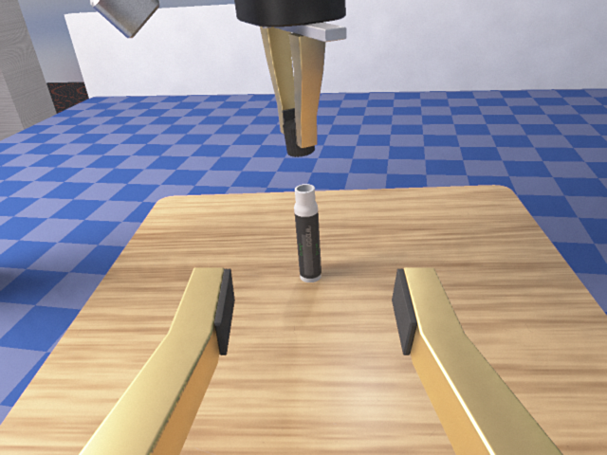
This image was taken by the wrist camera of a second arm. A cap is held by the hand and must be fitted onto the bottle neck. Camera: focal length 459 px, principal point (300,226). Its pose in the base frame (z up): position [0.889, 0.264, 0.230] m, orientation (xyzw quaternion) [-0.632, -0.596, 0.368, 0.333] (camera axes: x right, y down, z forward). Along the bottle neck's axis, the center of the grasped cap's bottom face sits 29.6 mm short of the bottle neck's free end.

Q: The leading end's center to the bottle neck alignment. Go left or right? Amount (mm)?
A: 0.7 mm right
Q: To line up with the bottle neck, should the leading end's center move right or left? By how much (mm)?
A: 0.7 mm right
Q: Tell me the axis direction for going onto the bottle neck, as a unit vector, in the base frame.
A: [0.00, 0.00, -1.00]
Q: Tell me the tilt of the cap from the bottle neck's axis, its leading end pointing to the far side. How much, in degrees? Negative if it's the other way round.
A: +3
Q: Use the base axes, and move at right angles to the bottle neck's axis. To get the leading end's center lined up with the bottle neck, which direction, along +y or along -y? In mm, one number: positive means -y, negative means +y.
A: -0.7
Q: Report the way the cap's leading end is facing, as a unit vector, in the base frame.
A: [-0.05, 0.07, -1.00]
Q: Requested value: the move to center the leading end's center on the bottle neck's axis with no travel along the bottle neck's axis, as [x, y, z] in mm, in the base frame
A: [-0.2, 0.7, 0.0]
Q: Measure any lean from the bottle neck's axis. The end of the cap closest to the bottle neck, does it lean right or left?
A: It leans right.
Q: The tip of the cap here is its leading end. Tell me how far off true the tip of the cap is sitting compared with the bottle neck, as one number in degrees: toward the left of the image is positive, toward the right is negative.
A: -4°
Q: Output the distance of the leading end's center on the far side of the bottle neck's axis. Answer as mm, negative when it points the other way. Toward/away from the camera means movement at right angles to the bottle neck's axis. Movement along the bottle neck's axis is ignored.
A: -0.2
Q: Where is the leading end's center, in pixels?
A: (301,150)
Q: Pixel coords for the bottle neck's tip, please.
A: (304,188)
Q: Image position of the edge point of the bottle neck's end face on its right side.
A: (314,187)
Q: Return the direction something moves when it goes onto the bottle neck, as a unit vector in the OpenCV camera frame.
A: [0.07, 0.86, 0.51]
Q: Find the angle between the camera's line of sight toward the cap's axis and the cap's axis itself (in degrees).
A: 66
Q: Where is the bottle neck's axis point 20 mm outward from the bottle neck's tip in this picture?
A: (302,163)
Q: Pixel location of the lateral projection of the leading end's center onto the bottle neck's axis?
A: (302,150)
